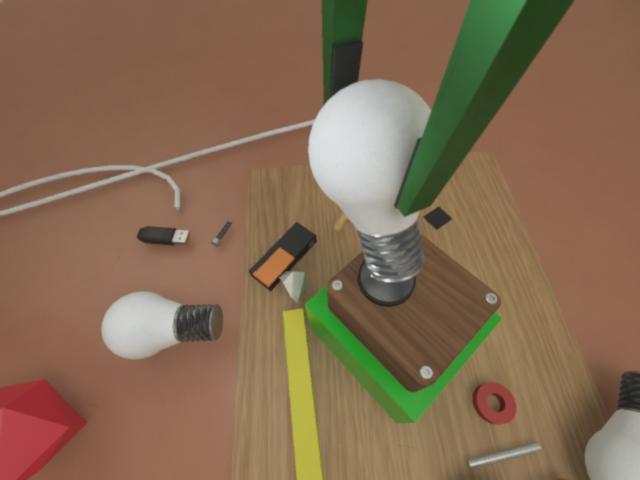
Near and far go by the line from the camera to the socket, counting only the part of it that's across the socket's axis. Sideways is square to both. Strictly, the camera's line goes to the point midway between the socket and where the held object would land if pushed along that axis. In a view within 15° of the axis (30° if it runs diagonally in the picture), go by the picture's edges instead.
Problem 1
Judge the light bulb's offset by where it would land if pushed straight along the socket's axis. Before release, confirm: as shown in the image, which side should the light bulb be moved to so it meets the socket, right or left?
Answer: Left

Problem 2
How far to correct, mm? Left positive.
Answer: 1.9 mm

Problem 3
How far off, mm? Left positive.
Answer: -1.9 mm

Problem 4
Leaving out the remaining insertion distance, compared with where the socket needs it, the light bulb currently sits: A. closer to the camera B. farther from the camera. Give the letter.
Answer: A

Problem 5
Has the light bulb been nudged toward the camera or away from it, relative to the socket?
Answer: Toward it

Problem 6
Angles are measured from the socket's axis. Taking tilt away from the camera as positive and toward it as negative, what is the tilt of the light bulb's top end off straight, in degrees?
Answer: +19°

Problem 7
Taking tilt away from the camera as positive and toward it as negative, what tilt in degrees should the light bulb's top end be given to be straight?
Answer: -19°

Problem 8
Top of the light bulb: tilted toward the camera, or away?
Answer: Away

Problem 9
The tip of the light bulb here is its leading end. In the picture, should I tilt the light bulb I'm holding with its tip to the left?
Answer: Yes
